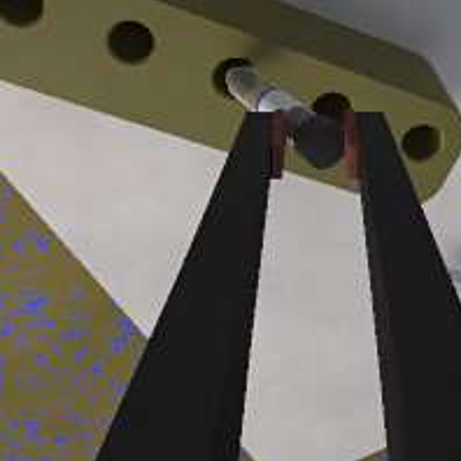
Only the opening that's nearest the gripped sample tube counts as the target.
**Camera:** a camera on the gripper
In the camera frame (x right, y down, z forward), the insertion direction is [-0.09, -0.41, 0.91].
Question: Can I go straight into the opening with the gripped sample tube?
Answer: No. Swing the gripped sample tube's tail end 24° left and 6° away from the camera, pivoting on its tip. Shift the gripped sample tube 1 mm right and 2 mm away from the camera. Then push it straight in.
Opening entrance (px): [235, 78]
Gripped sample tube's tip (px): [231, 72]
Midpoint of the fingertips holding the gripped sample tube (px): [314, 125]
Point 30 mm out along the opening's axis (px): [234, 134]
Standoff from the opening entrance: 1 mm
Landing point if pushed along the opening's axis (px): [231, 71]
